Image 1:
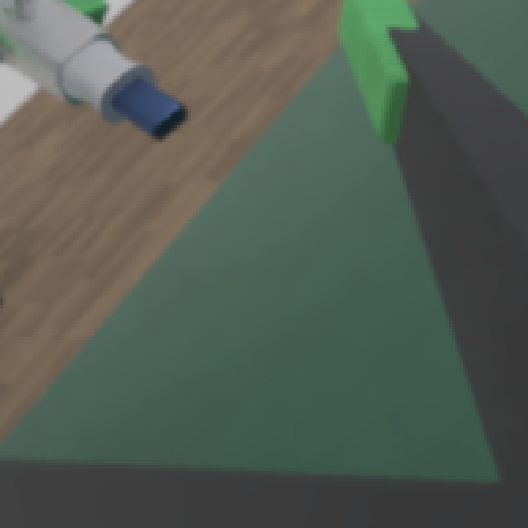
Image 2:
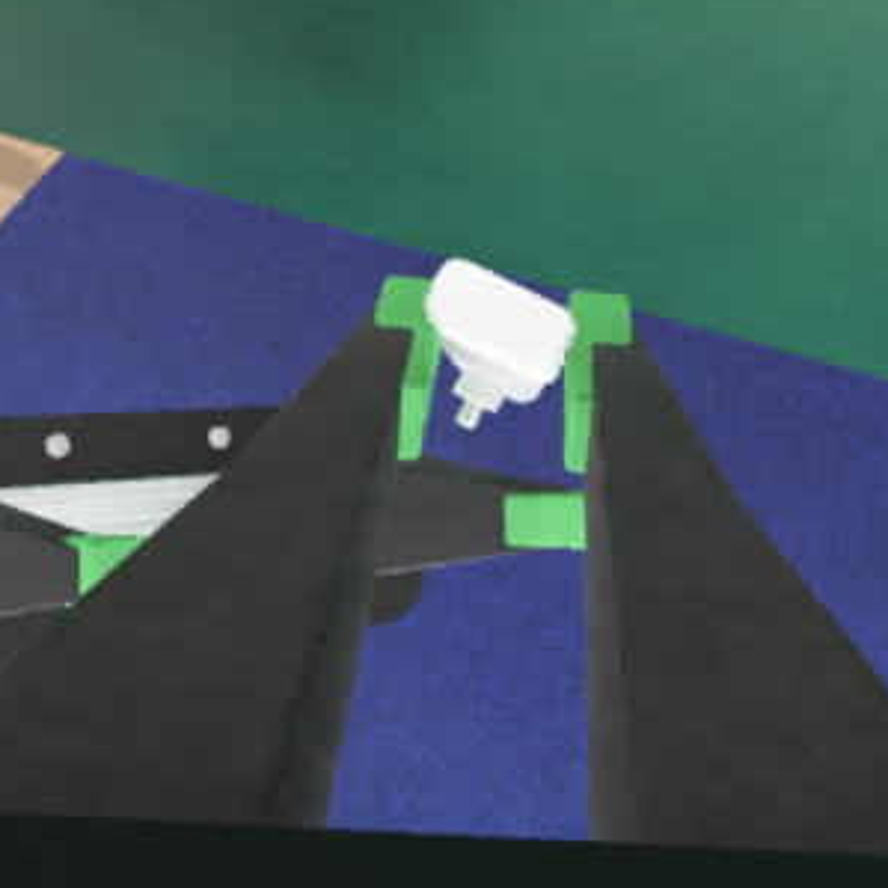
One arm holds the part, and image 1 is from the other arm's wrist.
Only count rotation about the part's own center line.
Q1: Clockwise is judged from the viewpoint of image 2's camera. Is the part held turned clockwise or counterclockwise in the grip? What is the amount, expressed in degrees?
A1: Clockwise, 22°
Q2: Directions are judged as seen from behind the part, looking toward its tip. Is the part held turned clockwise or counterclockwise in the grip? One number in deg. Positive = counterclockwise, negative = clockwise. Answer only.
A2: -22
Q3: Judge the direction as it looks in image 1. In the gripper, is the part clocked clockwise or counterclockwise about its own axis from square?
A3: Counterclockwise
